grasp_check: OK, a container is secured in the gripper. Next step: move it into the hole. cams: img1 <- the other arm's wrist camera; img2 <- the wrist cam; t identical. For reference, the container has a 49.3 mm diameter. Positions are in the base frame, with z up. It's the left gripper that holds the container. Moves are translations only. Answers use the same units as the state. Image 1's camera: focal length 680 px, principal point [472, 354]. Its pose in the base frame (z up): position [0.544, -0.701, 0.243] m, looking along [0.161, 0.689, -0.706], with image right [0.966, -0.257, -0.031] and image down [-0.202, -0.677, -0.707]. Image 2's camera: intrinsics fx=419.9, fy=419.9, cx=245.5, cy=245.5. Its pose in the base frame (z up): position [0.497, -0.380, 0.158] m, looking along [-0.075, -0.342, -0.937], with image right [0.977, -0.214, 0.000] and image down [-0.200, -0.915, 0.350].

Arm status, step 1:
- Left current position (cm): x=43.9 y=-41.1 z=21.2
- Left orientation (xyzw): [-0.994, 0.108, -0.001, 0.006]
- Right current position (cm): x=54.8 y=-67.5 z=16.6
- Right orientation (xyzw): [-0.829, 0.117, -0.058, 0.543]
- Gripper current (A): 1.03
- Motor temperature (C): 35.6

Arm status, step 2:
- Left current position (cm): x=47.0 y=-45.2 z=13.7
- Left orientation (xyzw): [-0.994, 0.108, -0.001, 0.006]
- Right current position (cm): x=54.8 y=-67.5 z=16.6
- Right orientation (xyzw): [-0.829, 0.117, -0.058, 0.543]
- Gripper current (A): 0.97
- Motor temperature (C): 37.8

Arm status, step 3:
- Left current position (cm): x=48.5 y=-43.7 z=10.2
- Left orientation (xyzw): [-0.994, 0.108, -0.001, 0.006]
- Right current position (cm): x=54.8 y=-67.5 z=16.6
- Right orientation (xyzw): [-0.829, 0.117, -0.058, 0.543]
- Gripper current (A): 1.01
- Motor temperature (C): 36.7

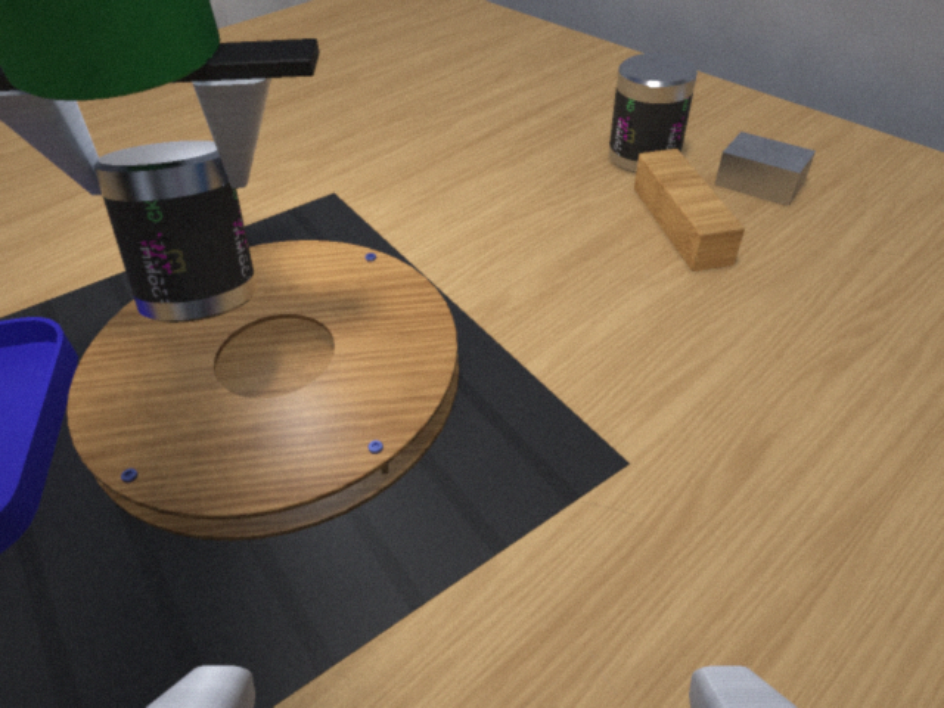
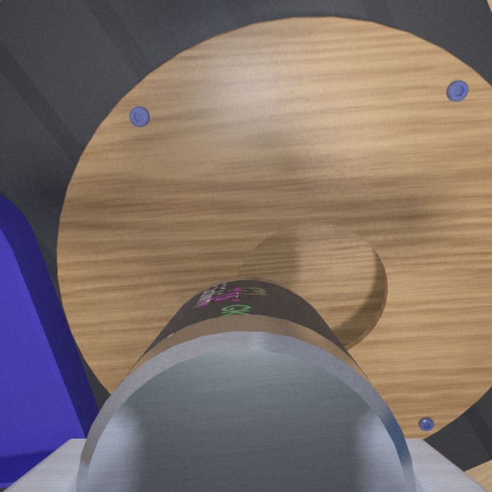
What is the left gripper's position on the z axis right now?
10.2
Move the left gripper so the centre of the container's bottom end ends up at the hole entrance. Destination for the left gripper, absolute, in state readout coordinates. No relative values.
x=50.8 y=-44.0 z=6.6
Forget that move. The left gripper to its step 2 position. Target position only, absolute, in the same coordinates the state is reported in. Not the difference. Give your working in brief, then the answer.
Now at x=48.5 y=-43.7 z=10.2
Move by x=-1.5 y=-1.5 z=3.5
x: 48.5 - 1.5 = 47.0
y: -43.7 - 1.5 = -45.2
z: 10.2 + 3.5 = 13.7
Answer: x=47.0 y=-45.2 z=13.7
